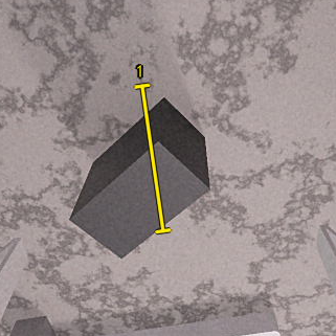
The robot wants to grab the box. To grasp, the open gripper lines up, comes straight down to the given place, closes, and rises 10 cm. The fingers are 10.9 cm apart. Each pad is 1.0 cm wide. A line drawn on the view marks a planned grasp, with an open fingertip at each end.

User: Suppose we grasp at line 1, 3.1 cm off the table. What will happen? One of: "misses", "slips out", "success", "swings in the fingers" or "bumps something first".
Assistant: success
